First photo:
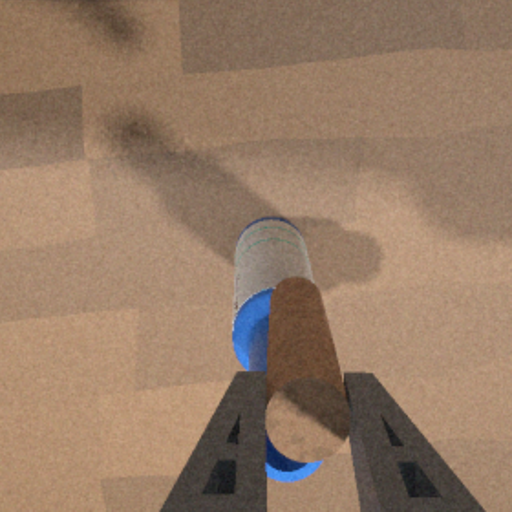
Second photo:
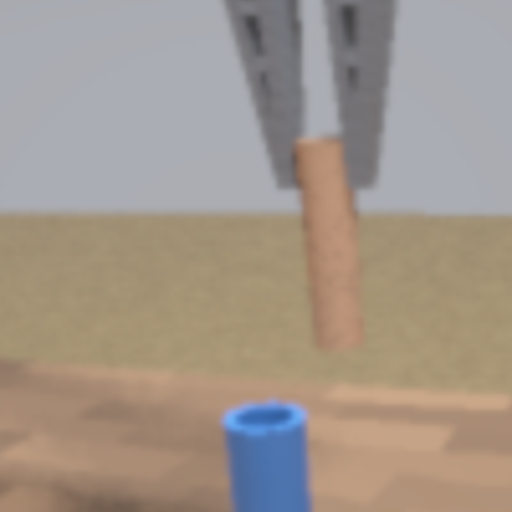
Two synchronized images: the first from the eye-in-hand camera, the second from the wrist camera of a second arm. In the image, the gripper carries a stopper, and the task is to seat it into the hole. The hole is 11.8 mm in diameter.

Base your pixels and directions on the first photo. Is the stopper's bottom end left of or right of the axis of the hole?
right
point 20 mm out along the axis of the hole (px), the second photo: (256, 318)
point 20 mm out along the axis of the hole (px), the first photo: (293, 507)
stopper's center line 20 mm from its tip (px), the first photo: (300, 346)
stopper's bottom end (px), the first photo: (296, 302)
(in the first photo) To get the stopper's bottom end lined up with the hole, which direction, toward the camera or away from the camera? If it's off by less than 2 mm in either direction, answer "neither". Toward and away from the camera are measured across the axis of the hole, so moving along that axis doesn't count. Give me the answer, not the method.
away
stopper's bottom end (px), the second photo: (339, 344)
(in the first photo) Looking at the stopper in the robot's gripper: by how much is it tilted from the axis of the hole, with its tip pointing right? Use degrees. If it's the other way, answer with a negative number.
1.1
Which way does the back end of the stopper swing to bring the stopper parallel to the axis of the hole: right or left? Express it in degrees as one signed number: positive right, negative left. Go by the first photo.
1.1
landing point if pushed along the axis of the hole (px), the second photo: (341, 368)
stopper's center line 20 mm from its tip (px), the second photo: (332, 252)
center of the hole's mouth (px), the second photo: (264, 417)
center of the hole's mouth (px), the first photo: (287, 443)
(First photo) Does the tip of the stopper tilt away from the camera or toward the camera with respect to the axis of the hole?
away
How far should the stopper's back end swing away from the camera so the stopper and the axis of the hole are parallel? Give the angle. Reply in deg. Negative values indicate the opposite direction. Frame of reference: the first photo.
1.7
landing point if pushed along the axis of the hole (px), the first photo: (294, 291)
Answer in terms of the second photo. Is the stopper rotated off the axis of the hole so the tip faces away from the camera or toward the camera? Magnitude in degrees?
2.0° toward
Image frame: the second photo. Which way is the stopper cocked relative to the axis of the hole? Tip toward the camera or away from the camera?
toward
